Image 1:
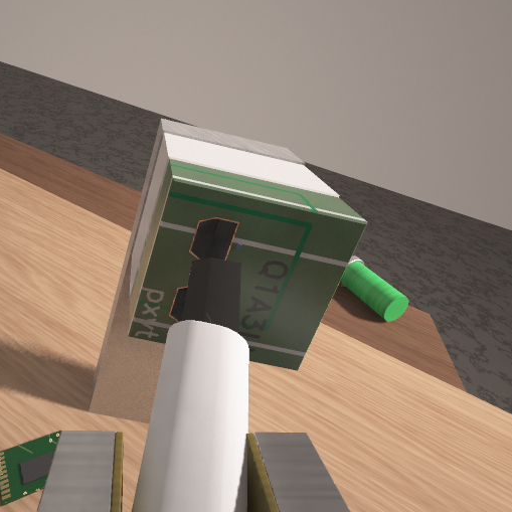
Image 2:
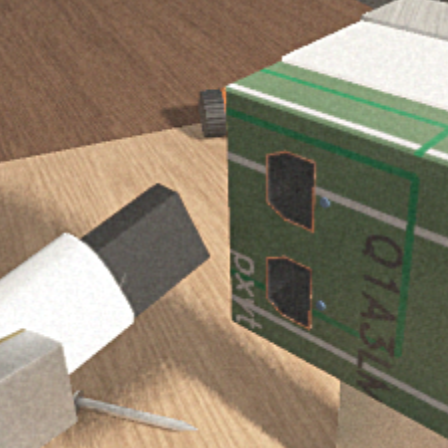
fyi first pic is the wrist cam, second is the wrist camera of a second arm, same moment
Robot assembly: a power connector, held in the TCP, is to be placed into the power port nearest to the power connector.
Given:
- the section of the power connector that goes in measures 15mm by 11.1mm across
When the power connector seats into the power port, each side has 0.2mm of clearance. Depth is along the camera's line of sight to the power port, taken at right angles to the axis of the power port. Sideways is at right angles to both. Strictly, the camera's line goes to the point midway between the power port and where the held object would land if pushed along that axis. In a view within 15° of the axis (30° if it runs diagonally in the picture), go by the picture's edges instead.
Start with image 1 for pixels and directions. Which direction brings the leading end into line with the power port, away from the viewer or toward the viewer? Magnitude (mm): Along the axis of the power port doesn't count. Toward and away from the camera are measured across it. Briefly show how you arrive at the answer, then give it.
Image 1: leading end at (213, 278), power port at (212, 240)
Image 2: leading end at (178, 216), power port at (290, 188)
Let g be the gap along the axis, d the offset away from image 1's camera, and s the offset to the right in image 1
s ≈ -2.6 mm
In image 1 it looks 8.6 mm out along the axis: 0.54 g + 0.84 d + 0.02 s = 8.6
In image 2 it looks 19.5 mm out along the axis: 0.73 g + 0.16 d - 0.67 s = 19.5
Solving: g = 25.7 mm, d = -6.2 mm
Answer: away, 6.2 mm
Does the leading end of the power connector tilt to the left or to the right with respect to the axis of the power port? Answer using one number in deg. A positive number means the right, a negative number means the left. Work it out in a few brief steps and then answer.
Leading end at (213, 278)
30 mm back along its center line: (199, 415)
If it were straight, that would be at (244, 393)
The difference has a component of 52.2 px to the left
At about 5.85 px/mm, that's 52.2 / 5.85 = 8.9 mm
Its tail end leans asin(8.9 / 30) = 17° that way, so its leading end points to the right
Answer: 17
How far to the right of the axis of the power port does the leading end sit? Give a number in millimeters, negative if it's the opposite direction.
-2.6
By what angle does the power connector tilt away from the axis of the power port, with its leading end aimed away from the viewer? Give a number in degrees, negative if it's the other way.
-10
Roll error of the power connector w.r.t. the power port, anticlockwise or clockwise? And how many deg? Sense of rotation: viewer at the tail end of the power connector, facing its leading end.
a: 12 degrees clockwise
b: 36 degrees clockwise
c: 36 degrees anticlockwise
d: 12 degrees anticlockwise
d
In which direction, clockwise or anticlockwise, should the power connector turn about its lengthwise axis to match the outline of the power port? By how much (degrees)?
clockwise, 12 degrees
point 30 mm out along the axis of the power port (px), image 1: (234, 308)
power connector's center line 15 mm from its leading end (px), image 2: (112, 267)
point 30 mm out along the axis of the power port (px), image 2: (184, 255)
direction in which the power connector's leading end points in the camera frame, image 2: [0.73, -0.56, 0.40]
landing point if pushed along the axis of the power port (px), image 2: (269, 163)
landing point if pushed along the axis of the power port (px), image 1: (199, 226)
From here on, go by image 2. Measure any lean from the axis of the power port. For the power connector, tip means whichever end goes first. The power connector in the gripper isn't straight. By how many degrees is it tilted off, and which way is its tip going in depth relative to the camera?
19°, tip toward the camera
